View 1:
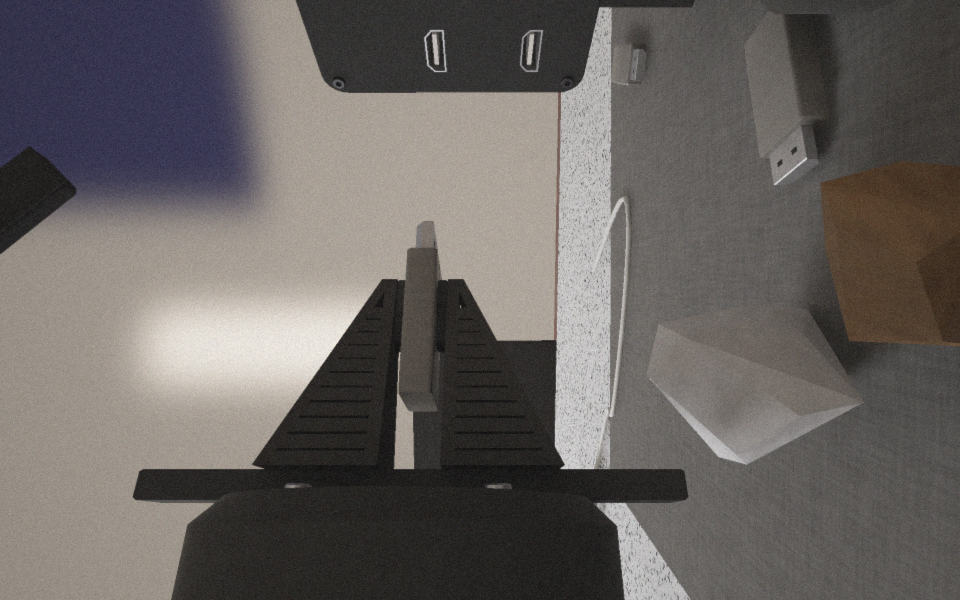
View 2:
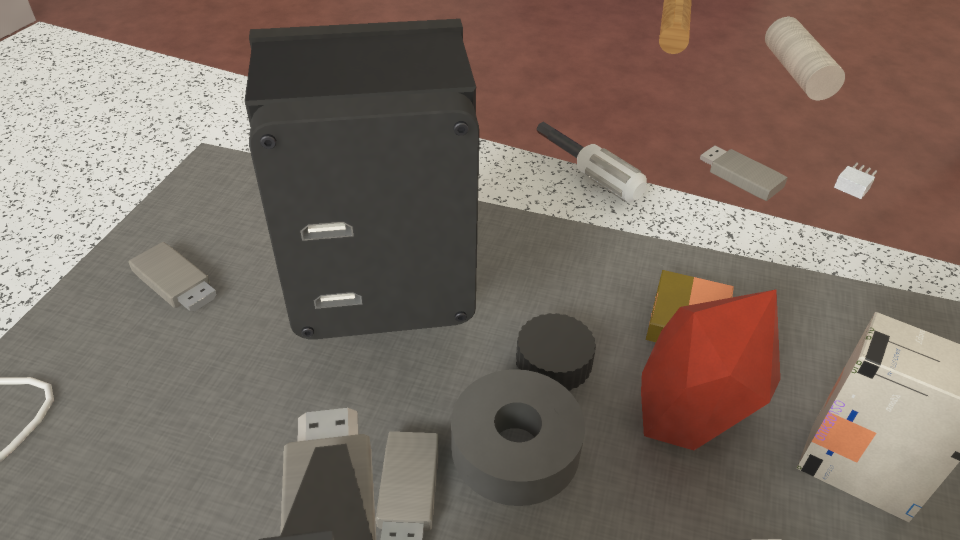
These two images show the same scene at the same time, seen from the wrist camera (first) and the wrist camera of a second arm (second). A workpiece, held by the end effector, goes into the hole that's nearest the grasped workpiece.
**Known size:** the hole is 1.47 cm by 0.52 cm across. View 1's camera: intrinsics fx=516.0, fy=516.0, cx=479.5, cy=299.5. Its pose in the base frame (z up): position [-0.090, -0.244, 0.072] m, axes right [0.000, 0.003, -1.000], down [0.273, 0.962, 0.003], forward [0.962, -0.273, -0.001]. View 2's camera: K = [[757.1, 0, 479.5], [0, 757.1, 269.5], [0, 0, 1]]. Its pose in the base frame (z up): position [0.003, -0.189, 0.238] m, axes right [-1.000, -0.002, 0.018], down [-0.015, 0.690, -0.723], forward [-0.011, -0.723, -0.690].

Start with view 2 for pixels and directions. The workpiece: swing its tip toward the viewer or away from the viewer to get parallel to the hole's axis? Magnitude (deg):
0 degrees

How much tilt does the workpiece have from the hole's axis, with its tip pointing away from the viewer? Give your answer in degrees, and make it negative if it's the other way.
0

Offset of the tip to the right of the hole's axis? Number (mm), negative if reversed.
-0.2

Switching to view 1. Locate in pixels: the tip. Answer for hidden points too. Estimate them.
(427, 235)

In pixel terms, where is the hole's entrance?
(435, 51)

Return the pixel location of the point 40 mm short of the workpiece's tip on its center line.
(420, 382)

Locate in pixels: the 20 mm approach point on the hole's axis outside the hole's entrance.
(433, 98)

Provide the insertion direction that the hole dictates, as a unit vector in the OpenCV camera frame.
[0.00, -0.91, 0.42]

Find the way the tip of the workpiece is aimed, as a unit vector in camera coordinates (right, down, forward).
[0.00, -0.91, 0.42]

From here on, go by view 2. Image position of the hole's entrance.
(326, 230)

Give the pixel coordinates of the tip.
(328, 414)

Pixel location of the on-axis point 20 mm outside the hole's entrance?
(327, 276)

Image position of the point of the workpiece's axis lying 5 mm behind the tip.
(328, 432)

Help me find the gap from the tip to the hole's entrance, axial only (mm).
68.3 mm

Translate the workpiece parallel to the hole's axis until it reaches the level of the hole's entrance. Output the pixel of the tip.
(326, 231)

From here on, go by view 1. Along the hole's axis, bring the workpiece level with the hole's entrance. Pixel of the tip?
(435, 52)
